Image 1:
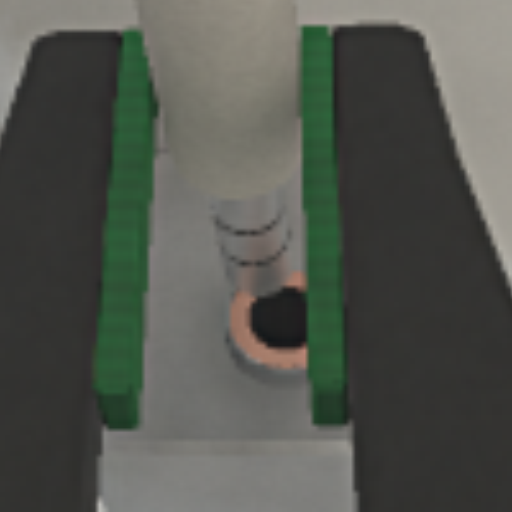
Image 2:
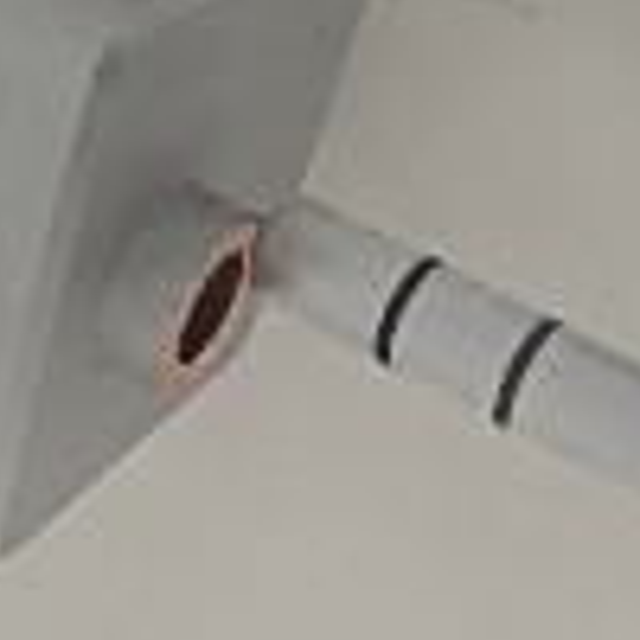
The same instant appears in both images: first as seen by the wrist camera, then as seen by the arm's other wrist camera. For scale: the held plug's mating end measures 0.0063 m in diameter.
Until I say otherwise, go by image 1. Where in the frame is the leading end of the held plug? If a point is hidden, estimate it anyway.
(258, 269)

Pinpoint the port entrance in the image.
(285, 318)

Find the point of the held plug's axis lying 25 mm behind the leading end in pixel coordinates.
(241, 163)

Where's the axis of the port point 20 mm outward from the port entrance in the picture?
(288, 219)

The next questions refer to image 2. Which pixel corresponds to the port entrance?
(210, 307)

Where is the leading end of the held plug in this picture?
(270, 241)

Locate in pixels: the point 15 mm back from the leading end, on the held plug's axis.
(500, 358)

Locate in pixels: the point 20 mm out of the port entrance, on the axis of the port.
(534, 475)

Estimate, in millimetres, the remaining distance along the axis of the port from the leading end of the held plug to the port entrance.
0.4 mm

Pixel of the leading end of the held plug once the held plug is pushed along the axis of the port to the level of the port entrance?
(264, 238)

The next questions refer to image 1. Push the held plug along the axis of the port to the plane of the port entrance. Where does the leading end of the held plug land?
(258, 270)

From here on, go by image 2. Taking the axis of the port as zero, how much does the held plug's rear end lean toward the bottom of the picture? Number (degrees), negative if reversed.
0

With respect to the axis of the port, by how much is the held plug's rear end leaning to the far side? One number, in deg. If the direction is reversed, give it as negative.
-7

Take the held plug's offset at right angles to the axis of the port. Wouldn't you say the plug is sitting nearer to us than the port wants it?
No

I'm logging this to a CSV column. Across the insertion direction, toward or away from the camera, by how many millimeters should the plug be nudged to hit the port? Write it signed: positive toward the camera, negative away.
3.2

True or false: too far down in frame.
False

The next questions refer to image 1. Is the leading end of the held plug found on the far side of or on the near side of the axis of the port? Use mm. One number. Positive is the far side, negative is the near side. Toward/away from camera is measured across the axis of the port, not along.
5.0

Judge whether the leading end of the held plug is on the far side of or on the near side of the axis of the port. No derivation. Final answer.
Far side

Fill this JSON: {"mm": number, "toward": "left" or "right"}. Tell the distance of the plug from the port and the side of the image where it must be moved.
{"mm": 2.6, "toward": "right"}

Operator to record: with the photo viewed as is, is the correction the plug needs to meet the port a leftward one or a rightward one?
Rightward
